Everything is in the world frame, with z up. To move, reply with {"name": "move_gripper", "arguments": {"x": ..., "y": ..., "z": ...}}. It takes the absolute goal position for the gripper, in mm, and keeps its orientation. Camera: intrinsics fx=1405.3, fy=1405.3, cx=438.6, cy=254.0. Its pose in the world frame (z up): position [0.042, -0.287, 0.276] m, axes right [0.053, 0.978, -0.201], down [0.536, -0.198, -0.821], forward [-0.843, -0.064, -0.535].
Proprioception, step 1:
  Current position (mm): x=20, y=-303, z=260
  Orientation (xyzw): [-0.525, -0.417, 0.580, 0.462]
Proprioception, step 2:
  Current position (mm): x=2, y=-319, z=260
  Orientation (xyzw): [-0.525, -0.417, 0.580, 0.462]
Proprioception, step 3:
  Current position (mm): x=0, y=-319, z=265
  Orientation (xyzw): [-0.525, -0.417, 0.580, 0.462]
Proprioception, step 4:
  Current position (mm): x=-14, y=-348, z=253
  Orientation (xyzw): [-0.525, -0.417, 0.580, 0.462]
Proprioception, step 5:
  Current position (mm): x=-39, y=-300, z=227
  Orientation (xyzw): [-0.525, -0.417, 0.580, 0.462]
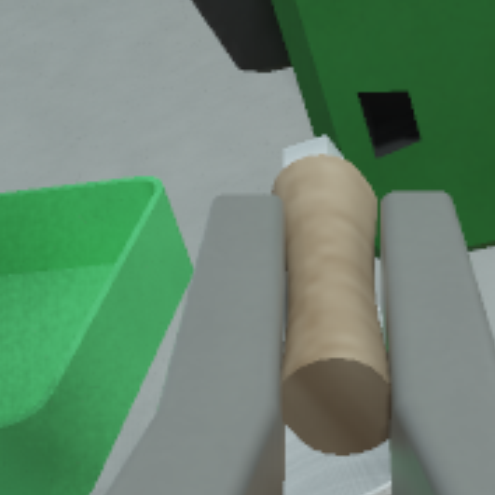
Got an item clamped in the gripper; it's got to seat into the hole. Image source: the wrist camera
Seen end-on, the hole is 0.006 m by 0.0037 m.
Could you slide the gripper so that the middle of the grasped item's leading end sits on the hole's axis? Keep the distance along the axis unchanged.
{"name": "move_gripper", "arguments": {"x": -39, "y": -295, "z": 227}}
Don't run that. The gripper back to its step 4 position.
{"name": "move_gripper", "arguments": {"x": -14, "y": -348, "z": 253}}
